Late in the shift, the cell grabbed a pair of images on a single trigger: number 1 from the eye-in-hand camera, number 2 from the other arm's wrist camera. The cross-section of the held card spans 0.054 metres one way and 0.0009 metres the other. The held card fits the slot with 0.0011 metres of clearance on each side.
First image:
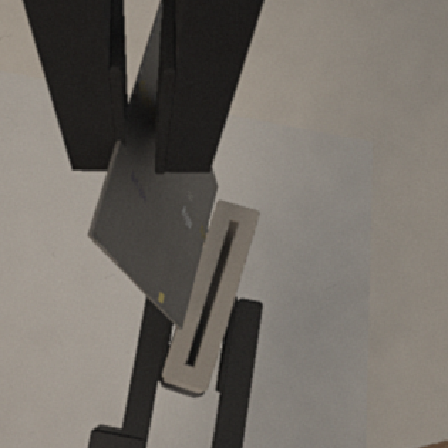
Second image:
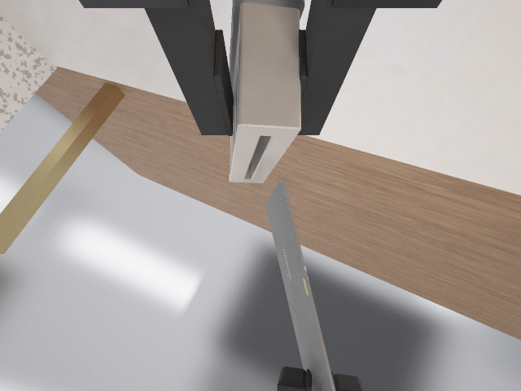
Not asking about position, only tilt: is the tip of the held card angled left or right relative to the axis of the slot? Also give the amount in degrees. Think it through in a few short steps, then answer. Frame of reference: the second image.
Tip at [272, 193]
50 mm back along its center line: [302, 321]
If it were straight, that would be at [272, 326]
The difference has a component of 30.9 px right
At about 2.69 px/mm, that's 30.9 / 2.69 = 11.5 mm
Its rear end leans asin(11.5 / 50) = 13° that way, so its tip points left
=> left, 13 degrees

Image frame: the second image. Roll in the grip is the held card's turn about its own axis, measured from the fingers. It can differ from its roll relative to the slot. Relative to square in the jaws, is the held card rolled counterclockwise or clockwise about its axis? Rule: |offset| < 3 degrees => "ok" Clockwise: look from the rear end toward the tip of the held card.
clockwise

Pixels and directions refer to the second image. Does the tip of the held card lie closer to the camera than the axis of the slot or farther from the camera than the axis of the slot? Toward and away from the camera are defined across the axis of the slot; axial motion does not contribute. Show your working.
The second image: tip at [272, 193], slot at [254, 163]
The first image: tip at [199, 255], slot at [213, 290]
Let g be the gap along the axis, d the offset away from the second image's camera, and s the offset to the right in the second image
s ≈ 6.9 mm
In the second image it looks 11.5 mm out along the axis: 0.96 g + 0.27 d - 0.01 s = 11.5
In the first image it looks 9.5 mm out along the axis: 0.24 g + 0.95 d - 0.22 s = 9.5
Solving: g = 9.5 mm, d = 9.2 mm
=> farther

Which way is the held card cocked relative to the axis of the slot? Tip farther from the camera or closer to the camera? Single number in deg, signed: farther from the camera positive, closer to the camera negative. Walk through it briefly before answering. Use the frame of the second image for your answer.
If it were straight, the held card would be seen about 80° from end-on
It's seen about 82° from end-on
Its rear end leans 82 - 80 = 2° farther from the camera, so its tip points closer to the camera
=> -2

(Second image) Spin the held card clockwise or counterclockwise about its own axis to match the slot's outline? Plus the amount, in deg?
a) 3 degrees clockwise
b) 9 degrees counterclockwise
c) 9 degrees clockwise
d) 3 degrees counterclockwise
a
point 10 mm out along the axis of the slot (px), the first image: [215, 284]
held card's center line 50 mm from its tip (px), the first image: [168, 191]
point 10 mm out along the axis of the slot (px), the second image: [254, 190]
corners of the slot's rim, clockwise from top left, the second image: [260, 136], [271, 137], [250, 180], [244, 179]
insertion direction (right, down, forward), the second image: [0.01, -0.99, 0.16]
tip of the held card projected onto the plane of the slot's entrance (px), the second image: [272, 170]
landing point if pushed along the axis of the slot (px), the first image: [198, 263]

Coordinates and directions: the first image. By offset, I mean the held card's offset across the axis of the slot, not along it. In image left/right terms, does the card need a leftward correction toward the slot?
No

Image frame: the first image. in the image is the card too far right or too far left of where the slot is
too far left

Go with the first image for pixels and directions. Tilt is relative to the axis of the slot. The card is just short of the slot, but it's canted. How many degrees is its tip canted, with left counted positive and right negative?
-13°

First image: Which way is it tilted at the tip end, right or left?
right
